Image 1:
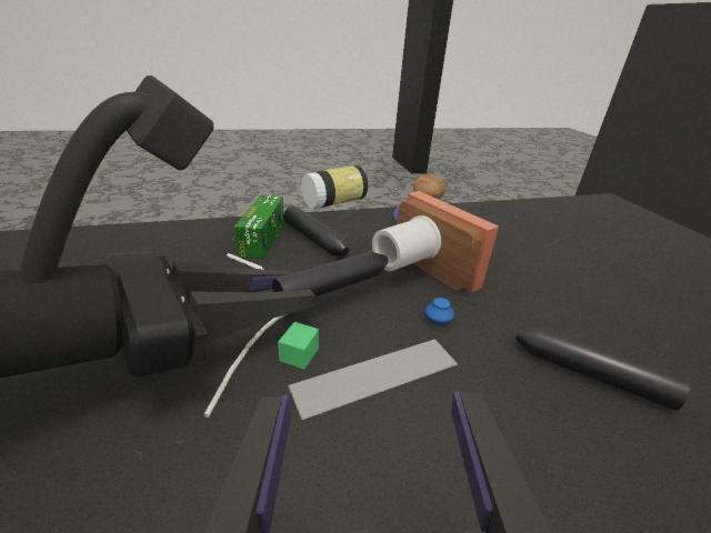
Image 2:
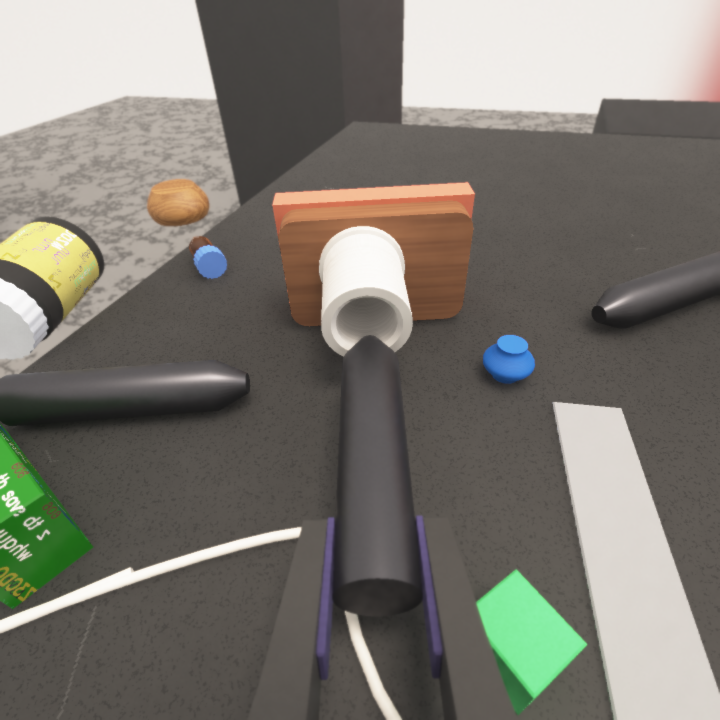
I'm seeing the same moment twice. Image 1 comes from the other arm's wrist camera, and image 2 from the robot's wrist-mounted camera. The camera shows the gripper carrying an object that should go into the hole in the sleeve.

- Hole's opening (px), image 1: (385, 250)
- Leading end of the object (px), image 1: (385, 260)
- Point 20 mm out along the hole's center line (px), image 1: (367, 257)
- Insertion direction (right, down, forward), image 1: [0.79, -0.29, 0.54]
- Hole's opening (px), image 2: (367, 326)
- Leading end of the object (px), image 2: (369, 343)
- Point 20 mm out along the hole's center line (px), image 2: (369, 359)
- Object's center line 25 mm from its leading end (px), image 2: (371, 385)
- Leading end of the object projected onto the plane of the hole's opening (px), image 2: (369, 343)
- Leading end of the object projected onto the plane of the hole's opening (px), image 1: (385, 259)
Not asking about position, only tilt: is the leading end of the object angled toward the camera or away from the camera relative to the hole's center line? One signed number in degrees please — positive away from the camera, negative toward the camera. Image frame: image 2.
1
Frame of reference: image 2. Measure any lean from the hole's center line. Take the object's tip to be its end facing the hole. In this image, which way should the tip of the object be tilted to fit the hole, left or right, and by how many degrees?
Left, 2 degrees
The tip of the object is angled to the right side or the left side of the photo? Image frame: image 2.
It is angled to the right side.
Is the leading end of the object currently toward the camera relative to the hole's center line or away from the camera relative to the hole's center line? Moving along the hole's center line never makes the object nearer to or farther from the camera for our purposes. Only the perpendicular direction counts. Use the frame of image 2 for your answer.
Away
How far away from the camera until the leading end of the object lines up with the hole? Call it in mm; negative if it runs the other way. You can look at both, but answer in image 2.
-8.6
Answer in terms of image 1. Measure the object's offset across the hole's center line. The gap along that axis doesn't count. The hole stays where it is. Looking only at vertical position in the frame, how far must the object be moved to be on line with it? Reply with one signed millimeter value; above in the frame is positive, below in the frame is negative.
+7.3 mm
